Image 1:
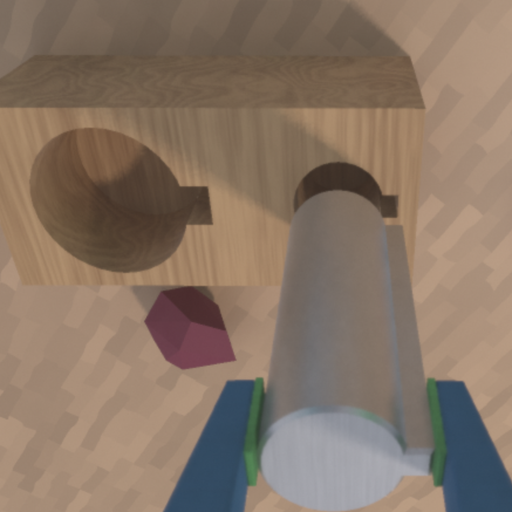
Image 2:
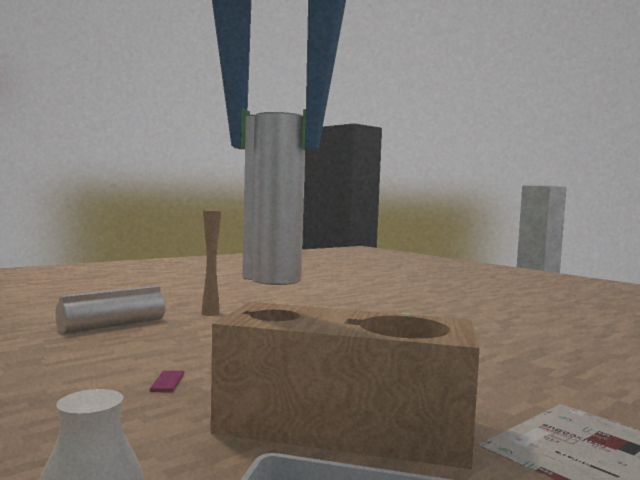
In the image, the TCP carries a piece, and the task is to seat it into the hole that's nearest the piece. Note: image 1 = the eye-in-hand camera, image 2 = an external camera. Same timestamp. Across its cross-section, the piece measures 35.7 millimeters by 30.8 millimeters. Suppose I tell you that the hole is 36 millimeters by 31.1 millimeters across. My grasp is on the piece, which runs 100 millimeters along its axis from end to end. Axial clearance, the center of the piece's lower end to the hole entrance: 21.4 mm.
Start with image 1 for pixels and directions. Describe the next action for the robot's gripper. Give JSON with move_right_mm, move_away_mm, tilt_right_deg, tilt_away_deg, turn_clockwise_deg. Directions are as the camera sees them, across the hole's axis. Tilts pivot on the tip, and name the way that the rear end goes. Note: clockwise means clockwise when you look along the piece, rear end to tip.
{"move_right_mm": 0.0, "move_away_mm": 0.0, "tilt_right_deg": 0, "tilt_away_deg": 0, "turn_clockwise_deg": 0}
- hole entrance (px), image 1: (338,206)
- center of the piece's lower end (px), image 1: (337,235)
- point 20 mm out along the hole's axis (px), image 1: (338,233)
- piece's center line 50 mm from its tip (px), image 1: (335,324)
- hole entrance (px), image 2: (275,315)
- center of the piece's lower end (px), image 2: (276,280)
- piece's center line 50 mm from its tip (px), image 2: (278,199)
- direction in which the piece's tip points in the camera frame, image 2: [-0.03, 1.00, 0.09]
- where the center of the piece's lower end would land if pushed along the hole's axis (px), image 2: (275,315)
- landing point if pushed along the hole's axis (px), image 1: (338,206)
